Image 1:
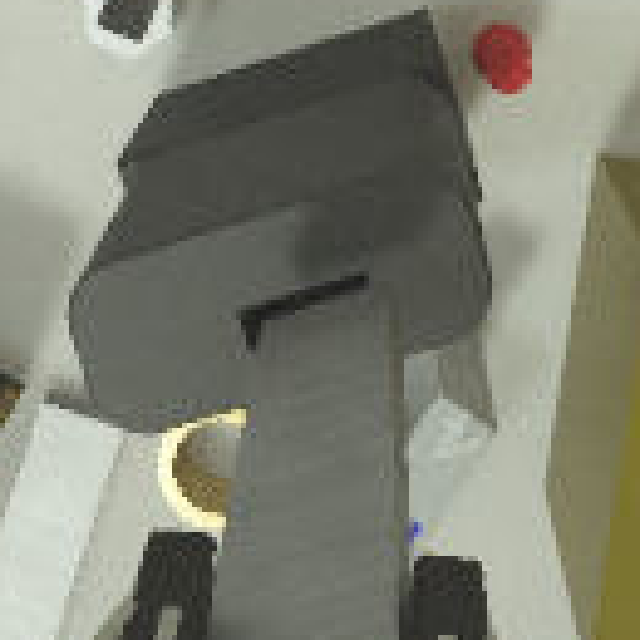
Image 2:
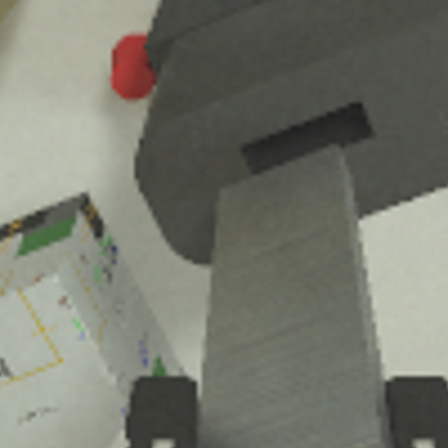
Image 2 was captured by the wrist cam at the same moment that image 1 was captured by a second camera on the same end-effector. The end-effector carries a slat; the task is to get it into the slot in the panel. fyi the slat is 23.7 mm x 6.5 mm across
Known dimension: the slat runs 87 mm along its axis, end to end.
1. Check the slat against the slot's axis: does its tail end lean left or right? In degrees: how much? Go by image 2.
0°

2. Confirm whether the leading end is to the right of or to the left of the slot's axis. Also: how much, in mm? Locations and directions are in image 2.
4.7 mm left

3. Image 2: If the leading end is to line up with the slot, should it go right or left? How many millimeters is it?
4.7 mm right

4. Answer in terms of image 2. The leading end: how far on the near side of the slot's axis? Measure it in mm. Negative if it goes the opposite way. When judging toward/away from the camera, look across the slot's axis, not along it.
-3.6

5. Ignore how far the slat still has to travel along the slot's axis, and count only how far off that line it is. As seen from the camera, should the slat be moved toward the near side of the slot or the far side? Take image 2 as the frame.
near
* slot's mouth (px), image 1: (307, 311)
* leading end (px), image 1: (331, 318)
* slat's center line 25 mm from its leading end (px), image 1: (325, 394)
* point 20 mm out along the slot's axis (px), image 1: (301, 366)
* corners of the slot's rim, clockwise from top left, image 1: (236, 311), (365, 270), (379, 311), (250, 351)
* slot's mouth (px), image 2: (307, 141)
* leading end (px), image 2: (284, 180)
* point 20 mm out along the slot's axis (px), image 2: (310, 184)
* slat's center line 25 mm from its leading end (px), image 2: (286, 242)
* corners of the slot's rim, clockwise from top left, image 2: (239, 146), (360, 100), (375, 135), (255, 181)
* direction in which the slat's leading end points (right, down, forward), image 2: [0.00, -0.37, 0.93]
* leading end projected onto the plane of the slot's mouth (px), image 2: (284, 159)
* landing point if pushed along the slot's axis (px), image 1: (333, 292)

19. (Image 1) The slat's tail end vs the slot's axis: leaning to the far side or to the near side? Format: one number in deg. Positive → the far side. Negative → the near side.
0

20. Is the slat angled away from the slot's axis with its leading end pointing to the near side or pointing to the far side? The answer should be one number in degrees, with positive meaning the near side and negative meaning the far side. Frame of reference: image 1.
0
